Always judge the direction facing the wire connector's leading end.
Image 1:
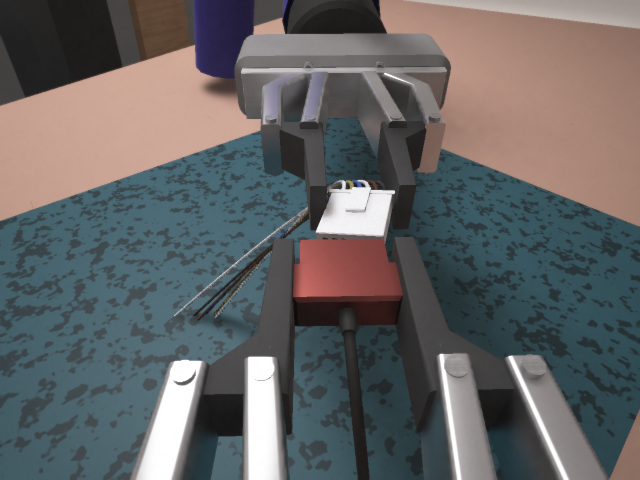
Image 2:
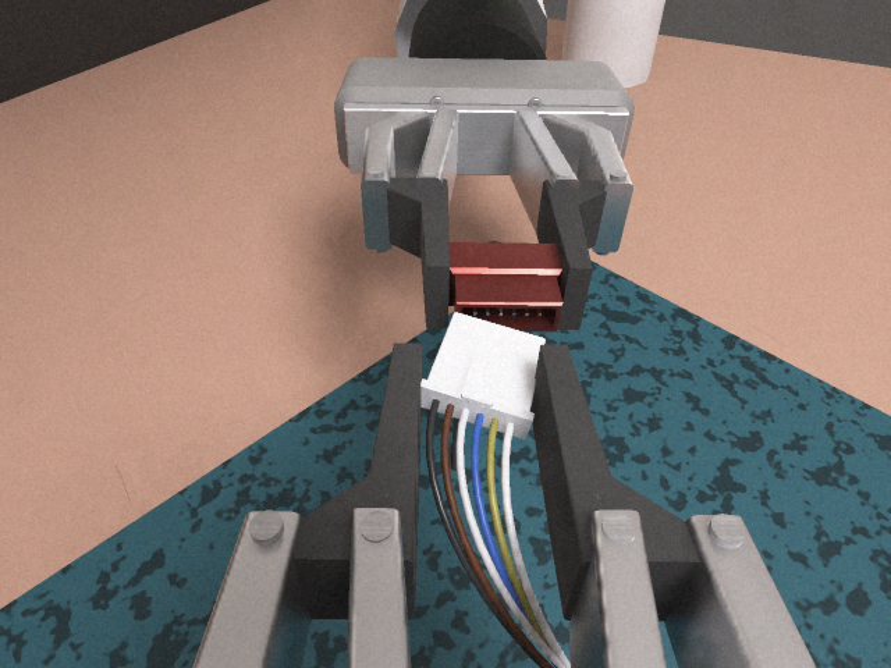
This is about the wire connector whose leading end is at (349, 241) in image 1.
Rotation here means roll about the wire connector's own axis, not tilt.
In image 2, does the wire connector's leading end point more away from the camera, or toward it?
away
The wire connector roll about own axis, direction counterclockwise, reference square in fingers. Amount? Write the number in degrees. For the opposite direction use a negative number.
+8
